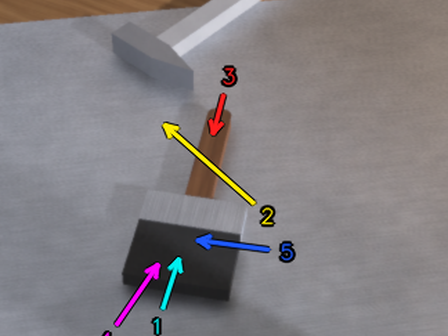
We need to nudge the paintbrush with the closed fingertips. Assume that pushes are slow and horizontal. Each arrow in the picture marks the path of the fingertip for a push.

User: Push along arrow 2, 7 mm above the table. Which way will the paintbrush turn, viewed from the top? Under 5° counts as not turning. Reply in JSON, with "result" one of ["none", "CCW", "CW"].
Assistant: {"result": "CCW"}
